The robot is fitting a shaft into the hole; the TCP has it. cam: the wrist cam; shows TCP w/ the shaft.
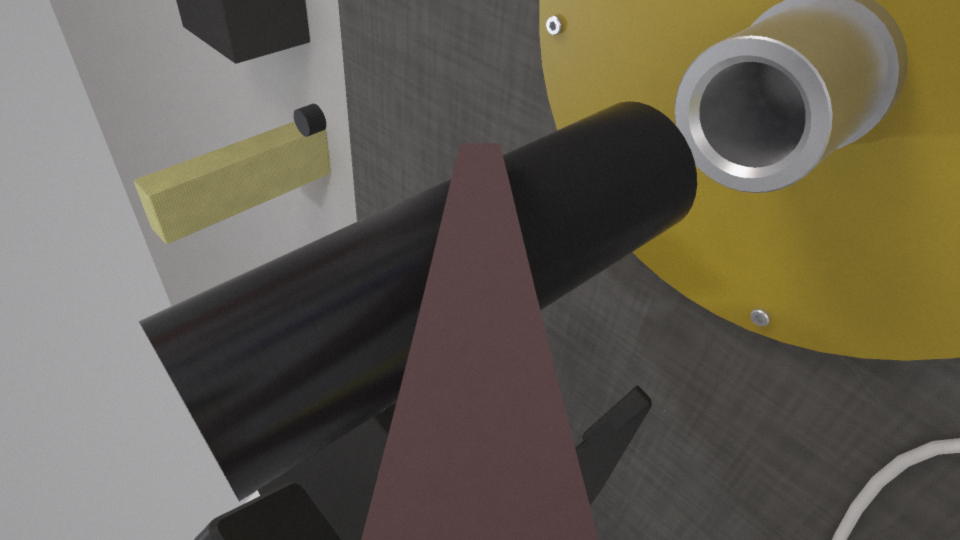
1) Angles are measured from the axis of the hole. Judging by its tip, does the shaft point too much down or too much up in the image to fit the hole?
up
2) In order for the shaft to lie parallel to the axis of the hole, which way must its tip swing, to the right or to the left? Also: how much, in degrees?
5.6° left
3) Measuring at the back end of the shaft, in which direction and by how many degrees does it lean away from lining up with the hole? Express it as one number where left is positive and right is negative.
+5.6°
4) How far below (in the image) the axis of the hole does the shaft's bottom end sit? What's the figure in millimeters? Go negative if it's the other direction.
-5.7
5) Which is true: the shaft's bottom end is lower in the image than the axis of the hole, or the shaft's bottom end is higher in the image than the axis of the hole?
higher
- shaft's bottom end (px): (638, 167)
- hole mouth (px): (745, 119)
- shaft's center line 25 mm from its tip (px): (535, 224)
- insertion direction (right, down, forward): [0.71, -0.45, 0.55]
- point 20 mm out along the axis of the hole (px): (699, 150)
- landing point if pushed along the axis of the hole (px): (753, 95)
